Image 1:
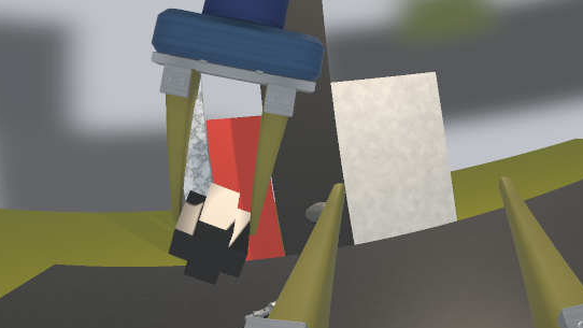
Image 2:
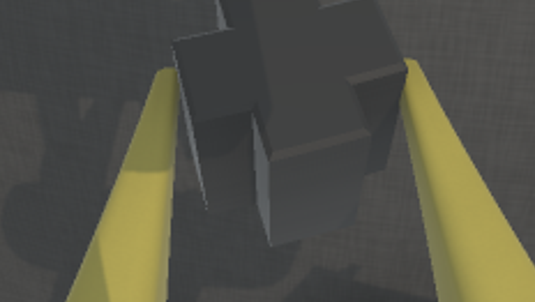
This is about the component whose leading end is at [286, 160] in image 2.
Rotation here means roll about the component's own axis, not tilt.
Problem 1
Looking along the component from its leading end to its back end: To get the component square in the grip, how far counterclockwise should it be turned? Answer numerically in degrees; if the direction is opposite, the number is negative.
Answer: 13.3
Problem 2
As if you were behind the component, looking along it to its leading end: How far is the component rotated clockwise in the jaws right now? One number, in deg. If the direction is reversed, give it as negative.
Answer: -13.3
